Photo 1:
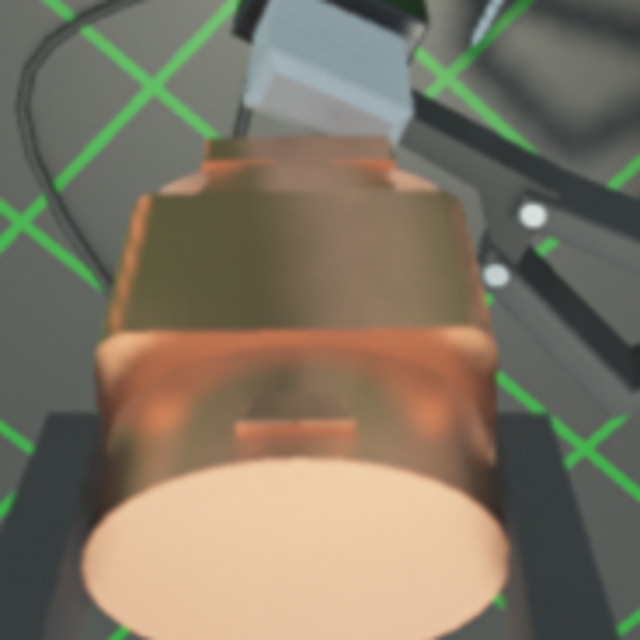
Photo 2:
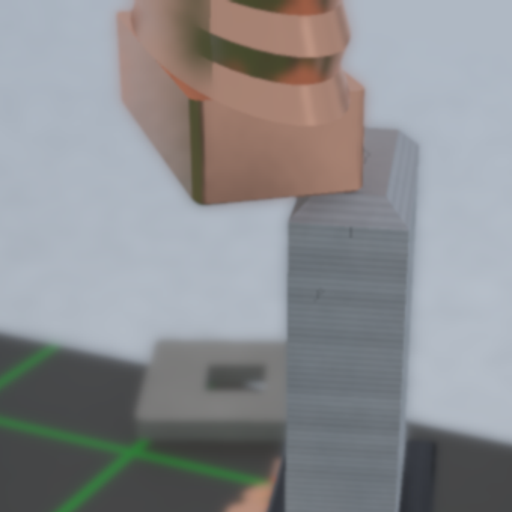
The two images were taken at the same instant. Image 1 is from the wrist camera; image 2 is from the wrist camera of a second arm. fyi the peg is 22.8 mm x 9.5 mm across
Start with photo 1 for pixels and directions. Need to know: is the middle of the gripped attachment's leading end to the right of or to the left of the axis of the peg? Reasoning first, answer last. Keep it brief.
Leading end at [299, 178], peg at [327, 113]
Gap along the axis ≈ 0.6 mm
Pushed straight on, it lands at [299, 176]
Its miss has a component of 25.1 px to the left
Scale that way ≈ 6.94 px/mm
Offset = 25.1 / 6.94 = 3.6 mm
=> left
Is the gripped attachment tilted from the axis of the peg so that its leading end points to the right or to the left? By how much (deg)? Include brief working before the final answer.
Leading end at [299, 178]
50 mm back along its center line: [298, 380]
If it were straight, that would be at [285, 376]
The difference has a component of 13.2 px to the right
At about 9.05 px/mm, that's 13.2 / 9.05 = 1.5 mm
Its rear end leans asin(1.5 / 50) = 2° that way, so its leading end points to the left
=> left, 2 deg
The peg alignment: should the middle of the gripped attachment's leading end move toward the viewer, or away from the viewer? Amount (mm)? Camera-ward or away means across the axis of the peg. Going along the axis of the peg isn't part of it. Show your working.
Photo 1: leading end at [299, 178], peg at [327, 113]
Photo 2: leading end at [233, 143], peg at [360, 157]
Let g be the gap along the axis, d the offset away from photo 1's camera, and s the offset to the right in photo 1
s ≈ -3.6 mm
In photo 1 it looks 9.4 mm out along the axis: 0.39 g + 0.92 d + 0.02 s = 9.4
In photo 2 it looks 0.7 mm out along the axis: 0.95 g - 0.1 d - 0.29 s = 0.7
Solving: g = 0.7 mm, d = 10.0 mm
=> toward, 10.0 mm
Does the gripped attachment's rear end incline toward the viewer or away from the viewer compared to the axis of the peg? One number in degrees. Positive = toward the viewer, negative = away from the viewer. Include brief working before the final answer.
If it were straight, the gripped attachment would be seen about 26° from end-on
It's seen about 26° from end-on
Its rear end leans 26 - 26 = 0°
=> 0
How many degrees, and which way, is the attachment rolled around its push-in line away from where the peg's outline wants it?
26° counterclockwise.
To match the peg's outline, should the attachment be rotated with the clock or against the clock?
with
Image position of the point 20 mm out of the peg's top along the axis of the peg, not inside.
[325, 174]
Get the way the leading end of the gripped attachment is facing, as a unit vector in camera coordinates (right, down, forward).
[-0.03, -0.32, 0.95]
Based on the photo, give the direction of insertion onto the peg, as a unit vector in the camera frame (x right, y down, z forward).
[0.00, -0.31, 0.95]
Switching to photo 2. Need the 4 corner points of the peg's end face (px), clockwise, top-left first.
[338, 124], [399, 128], [385, 195], [315, 191]
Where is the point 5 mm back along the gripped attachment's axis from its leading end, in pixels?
[232, 85]
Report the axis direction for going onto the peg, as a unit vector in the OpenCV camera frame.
[-0.07, 0.89, 0.44]
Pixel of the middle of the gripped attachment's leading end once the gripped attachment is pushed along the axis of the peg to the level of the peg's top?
[233, 150]
